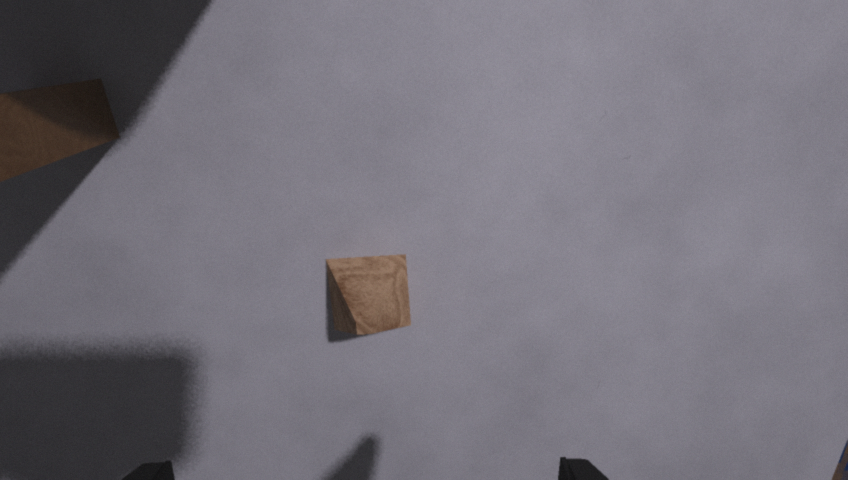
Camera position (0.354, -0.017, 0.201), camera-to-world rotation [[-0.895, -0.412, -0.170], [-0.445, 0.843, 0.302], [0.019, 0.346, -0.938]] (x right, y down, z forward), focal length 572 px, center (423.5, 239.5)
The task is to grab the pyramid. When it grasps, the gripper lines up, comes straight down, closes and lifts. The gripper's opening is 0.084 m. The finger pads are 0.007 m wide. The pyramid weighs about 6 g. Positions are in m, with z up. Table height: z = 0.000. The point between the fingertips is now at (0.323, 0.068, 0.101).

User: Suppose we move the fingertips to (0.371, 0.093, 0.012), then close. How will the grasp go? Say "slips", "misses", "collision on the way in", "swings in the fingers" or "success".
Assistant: collision on the way in
